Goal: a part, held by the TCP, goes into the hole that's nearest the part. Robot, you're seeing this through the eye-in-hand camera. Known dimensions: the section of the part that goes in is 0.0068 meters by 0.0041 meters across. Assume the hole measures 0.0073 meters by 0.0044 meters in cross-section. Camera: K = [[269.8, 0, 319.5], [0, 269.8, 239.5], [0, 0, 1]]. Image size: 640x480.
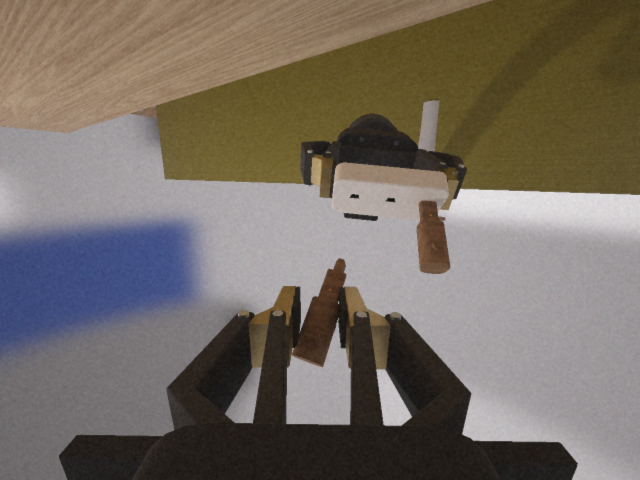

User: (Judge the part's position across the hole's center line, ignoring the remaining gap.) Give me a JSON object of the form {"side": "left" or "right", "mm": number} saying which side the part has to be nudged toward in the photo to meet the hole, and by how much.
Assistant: {"side": "right", "mm": 5.6}
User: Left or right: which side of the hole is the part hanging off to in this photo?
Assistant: left
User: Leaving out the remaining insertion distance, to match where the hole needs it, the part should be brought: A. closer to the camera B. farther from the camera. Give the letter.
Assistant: B
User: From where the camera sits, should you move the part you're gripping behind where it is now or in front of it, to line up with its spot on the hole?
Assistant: Behind
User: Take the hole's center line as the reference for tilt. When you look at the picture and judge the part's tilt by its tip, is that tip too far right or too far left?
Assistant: The tip is too far right.
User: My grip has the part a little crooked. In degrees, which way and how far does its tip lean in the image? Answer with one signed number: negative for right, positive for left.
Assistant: -12.7°
